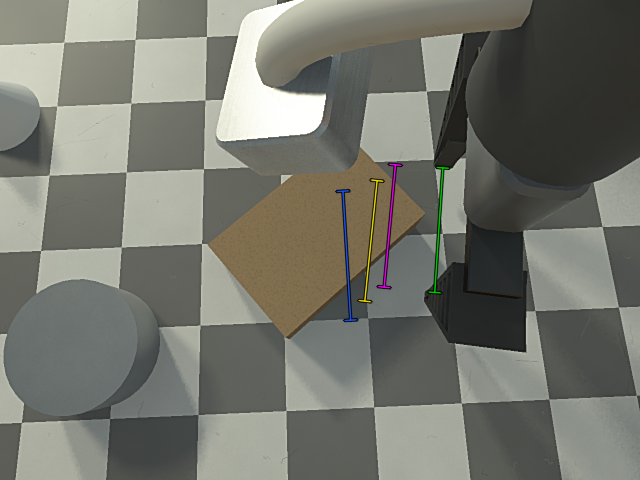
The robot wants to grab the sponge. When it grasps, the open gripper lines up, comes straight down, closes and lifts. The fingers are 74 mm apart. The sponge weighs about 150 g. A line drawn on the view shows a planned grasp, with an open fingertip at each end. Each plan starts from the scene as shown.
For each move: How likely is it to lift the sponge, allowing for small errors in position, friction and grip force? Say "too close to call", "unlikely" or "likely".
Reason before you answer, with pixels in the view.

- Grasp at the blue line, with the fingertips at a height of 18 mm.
Open fingertips: (342, 191) and (350, 320)
Way in: a finger hits the sponge at (353, 184).
Answer: unlikely

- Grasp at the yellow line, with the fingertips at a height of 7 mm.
Open fingertips: (364, 301) and (377, 180)
Way in: a finger hits the sponge at (376, 163).
Answer: unlikely
